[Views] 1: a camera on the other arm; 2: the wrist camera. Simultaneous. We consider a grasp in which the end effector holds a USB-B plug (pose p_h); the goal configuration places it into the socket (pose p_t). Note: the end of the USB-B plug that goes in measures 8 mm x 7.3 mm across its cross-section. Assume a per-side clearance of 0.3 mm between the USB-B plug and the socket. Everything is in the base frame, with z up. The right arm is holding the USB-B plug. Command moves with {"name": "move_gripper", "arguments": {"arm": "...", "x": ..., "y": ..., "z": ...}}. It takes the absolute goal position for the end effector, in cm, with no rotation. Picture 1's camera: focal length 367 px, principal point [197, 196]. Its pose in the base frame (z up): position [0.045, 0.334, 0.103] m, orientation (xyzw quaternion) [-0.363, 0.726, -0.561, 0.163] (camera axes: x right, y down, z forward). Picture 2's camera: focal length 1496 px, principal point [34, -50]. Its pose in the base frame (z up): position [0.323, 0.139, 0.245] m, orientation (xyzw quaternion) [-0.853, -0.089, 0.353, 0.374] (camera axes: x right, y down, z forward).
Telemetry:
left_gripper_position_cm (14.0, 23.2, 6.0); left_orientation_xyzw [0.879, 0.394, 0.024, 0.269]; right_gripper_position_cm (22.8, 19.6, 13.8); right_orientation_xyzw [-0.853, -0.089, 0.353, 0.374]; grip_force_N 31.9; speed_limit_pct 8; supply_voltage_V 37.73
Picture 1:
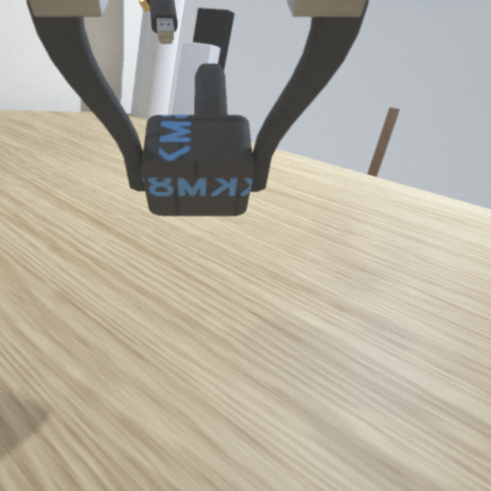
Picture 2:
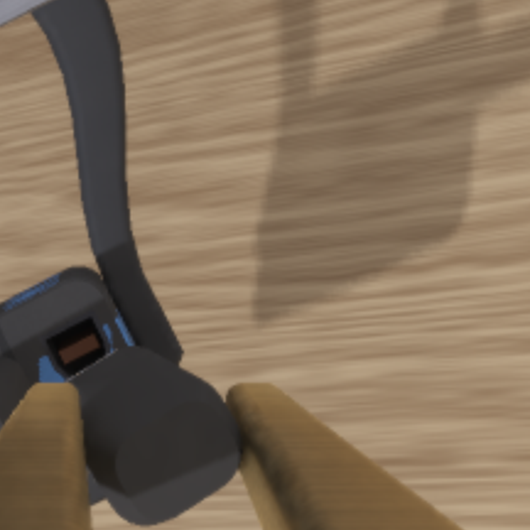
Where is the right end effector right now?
(22.8, 19.6, 13.8)
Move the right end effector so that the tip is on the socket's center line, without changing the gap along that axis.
{"name": "move_gripper", "arguments": {"arm": "right", "x": 22.5, "y": 19.2, "z": 13.7}}
